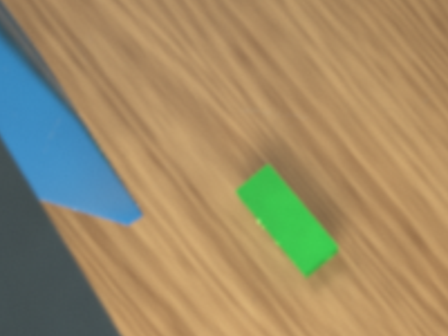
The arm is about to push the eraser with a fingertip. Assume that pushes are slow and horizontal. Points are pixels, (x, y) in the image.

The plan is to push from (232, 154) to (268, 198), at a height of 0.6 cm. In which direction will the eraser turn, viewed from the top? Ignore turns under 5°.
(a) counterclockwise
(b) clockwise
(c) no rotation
c
